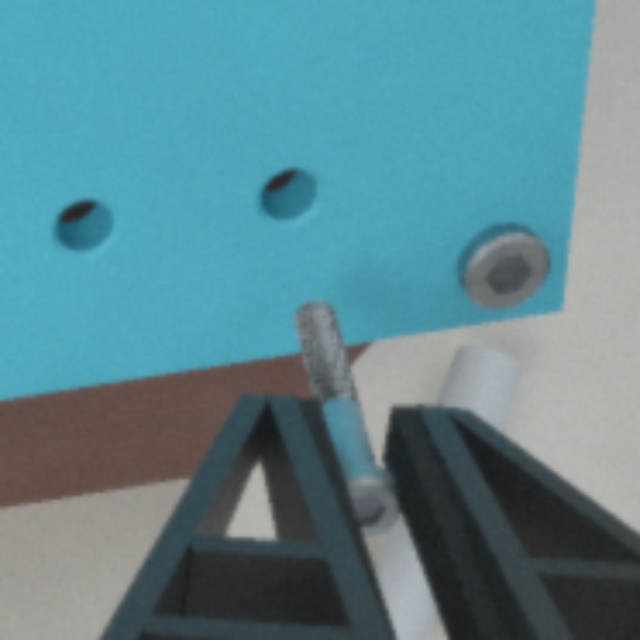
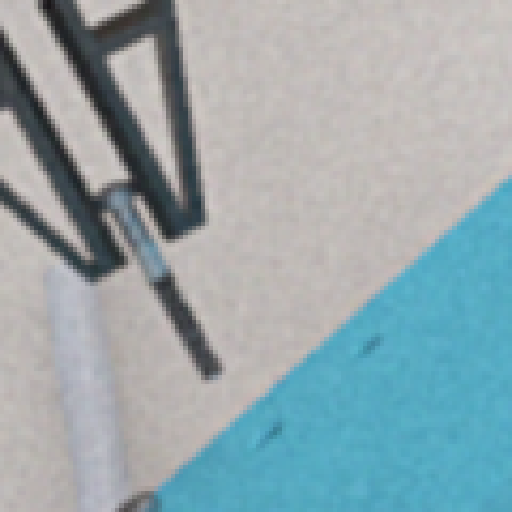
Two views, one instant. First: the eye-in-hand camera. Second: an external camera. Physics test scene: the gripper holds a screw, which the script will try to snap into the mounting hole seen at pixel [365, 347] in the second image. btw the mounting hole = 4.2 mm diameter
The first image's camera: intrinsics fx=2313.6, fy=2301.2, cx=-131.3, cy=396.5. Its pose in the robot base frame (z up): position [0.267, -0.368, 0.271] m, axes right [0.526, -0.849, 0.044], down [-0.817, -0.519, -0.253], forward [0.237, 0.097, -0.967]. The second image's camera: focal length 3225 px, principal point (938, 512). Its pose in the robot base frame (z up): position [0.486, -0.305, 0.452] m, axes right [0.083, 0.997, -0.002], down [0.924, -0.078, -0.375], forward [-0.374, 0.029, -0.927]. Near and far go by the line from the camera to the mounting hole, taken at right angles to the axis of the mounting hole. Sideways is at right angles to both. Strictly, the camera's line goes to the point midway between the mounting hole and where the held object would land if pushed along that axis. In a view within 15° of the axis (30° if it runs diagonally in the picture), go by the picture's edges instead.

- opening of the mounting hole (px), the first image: (86, 229)
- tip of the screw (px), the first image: (314, 317)
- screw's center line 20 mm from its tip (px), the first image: (354, 470)
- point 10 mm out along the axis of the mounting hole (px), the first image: (120, 301)
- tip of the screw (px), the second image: (213, 375)
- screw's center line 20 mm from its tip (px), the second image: (130, 223)
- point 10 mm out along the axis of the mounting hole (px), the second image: (310, 281)
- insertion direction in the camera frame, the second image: [0.55, 0.73, 0.41]
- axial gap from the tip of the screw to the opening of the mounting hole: 7.8 mm
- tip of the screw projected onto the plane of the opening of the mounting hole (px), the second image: (257, 426)
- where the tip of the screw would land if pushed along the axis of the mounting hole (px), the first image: (281, 262)
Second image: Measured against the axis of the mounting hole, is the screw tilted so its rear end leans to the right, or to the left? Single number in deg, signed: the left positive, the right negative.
-11
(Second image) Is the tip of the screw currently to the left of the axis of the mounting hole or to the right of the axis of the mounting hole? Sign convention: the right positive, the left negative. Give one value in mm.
-15.3
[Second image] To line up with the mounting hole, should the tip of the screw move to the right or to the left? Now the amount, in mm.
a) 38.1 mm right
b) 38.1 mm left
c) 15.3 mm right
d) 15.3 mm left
c
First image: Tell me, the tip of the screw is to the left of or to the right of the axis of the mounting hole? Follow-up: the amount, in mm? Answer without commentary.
right, 11.2 mm
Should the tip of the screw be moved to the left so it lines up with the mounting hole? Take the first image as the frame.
yes
